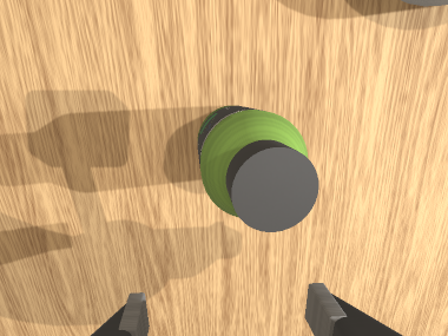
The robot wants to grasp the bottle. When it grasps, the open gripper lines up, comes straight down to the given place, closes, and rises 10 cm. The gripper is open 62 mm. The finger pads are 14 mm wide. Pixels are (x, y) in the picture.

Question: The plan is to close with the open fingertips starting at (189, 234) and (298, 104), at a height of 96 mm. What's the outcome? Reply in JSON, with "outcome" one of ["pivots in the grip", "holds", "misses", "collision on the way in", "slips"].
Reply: {"outcome": "holds"}
